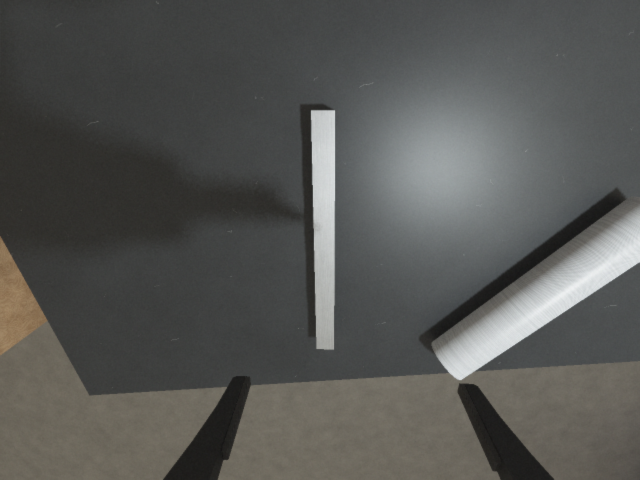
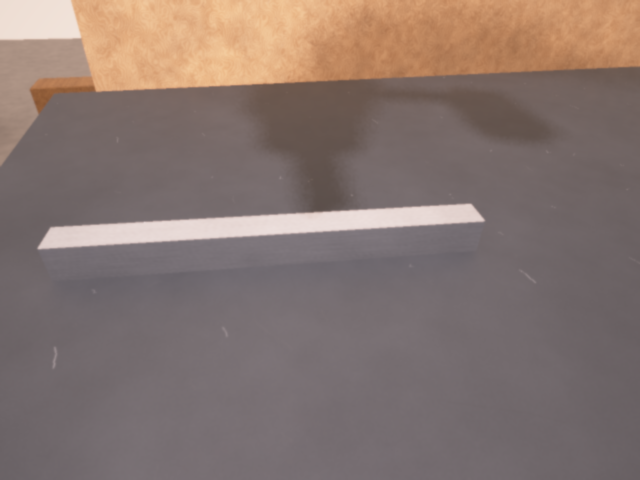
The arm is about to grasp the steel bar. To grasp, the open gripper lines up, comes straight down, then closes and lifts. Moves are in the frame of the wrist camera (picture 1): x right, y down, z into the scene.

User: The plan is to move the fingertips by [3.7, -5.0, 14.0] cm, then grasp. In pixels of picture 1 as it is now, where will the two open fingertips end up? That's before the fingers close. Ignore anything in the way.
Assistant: [331, 245] and [426, 247]

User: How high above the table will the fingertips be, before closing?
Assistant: 0.6 cm

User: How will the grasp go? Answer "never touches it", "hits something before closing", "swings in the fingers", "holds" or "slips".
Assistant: hits something before closing
